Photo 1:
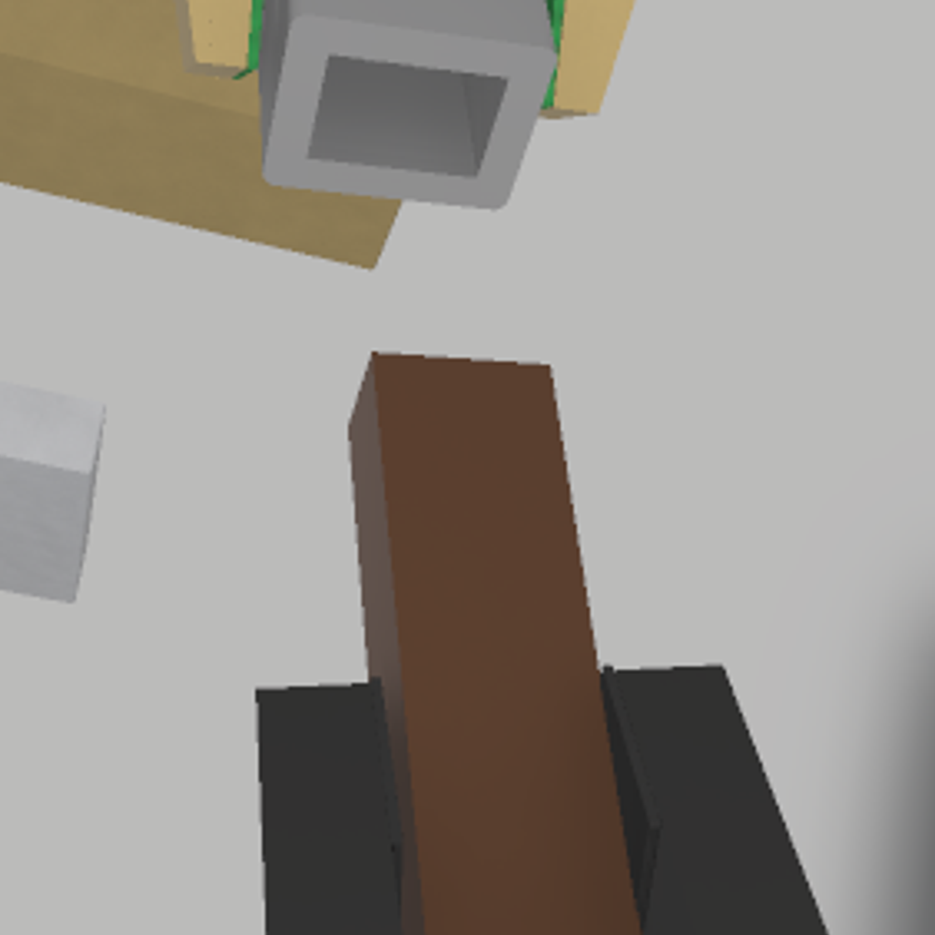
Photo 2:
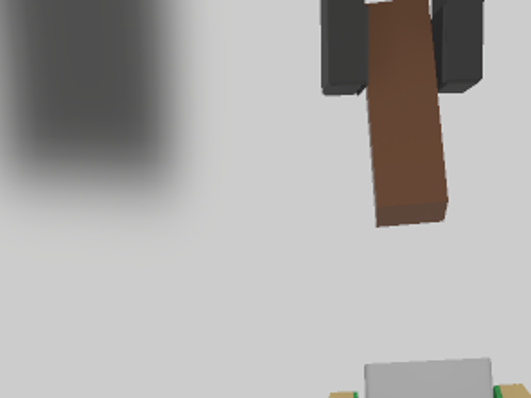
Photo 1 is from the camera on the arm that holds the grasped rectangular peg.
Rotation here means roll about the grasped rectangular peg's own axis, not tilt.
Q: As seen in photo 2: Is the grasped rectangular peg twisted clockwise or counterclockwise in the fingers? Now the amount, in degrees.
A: Counterclockwise, 8.9°

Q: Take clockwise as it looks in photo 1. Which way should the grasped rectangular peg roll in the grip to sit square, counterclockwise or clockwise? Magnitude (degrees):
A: Counterclockwise, 8.9°

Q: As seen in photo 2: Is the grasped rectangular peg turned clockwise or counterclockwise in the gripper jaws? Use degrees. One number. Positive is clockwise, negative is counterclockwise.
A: -8.9

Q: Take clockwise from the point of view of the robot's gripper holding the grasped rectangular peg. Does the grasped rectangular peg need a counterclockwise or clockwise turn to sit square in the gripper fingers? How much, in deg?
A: Counterclockwise, 8.9°
